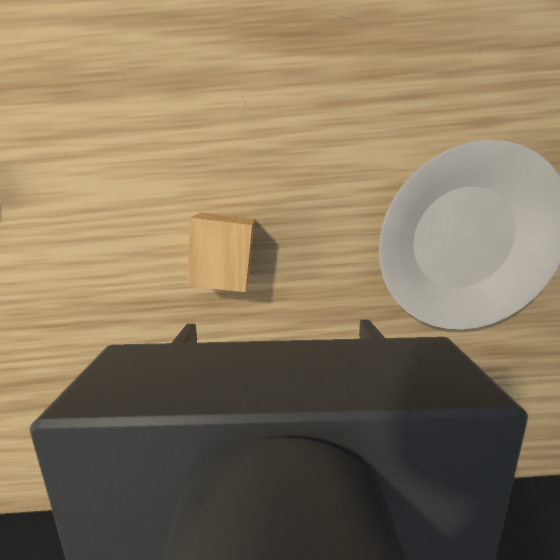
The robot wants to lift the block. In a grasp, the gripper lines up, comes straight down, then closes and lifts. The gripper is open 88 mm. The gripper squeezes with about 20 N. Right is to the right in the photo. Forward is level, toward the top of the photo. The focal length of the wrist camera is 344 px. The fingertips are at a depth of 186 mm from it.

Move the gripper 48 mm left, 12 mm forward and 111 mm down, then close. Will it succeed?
Yes

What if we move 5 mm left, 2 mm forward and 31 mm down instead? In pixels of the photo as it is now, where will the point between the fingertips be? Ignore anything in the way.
(270, 305)

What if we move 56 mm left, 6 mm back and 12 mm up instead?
(168, 351)

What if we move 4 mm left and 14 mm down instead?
(270, 319)

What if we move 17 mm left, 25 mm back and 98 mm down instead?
(257, 306)
